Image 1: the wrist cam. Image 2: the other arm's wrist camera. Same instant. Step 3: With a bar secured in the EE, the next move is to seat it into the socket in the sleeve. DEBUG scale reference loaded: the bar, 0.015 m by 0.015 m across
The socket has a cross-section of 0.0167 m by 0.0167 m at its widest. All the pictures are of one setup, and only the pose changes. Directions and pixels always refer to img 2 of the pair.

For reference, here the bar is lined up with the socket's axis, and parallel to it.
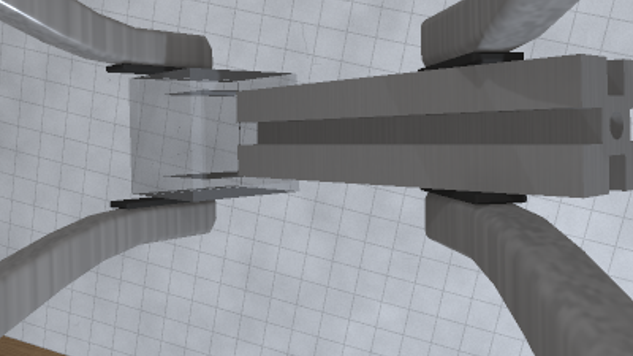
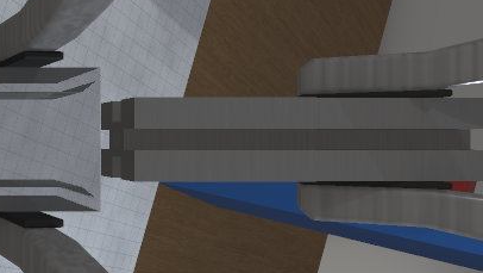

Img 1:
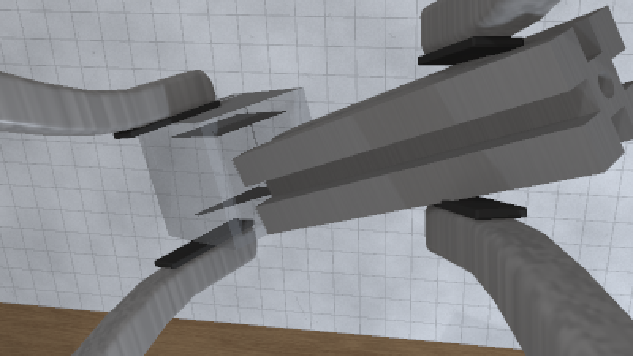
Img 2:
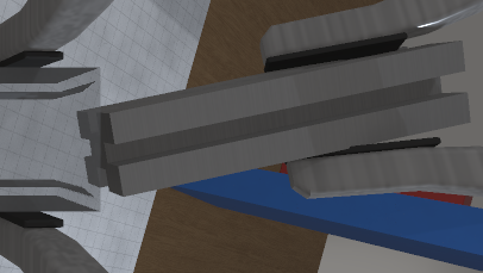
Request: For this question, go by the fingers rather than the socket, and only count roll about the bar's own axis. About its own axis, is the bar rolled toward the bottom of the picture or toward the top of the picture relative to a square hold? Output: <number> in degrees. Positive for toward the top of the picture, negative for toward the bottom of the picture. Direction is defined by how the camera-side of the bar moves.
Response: -21

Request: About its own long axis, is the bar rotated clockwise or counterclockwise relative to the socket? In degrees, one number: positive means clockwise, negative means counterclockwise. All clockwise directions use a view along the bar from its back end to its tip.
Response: -5

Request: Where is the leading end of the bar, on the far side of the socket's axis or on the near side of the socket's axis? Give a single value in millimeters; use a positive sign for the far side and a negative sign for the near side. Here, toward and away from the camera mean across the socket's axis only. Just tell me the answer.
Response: -1.3

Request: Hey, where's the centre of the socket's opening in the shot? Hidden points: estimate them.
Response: (75,139)
